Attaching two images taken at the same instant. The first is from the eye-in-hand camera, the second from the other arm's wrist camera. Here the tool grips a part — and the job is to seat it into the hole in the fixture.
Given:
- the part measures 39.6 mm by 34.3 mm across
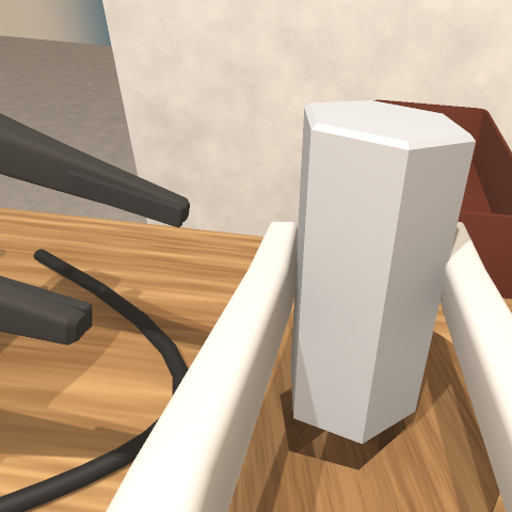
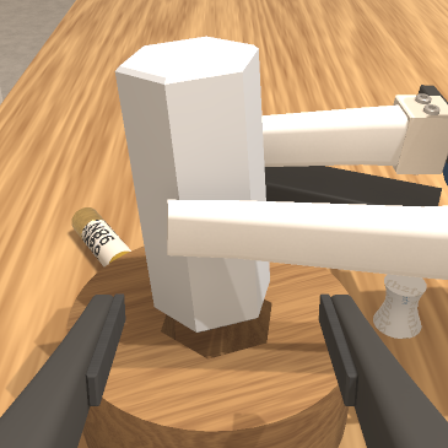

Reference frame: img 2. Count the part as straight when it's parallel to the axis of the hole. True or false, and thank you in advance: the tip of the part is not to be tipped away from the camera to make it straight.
False
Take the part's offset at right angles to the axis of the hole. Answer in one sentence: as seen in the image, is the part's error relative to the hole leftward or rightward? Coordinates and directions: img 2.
Its error is leftward.
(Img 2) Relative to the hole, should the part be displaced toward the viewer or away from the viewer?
Toward the viewer
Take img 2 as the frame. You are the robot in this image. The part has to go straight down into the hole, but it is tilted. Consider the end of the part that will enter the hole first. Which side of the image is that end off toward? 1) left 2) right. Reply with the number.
2
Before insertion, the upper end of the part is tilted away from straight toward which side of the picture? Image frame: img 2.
Left
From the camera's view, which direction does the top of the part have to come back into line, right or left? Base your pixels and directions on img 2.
Right
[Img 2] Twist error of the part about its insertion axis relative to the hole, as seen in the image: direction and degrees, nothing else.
clockwise 6°
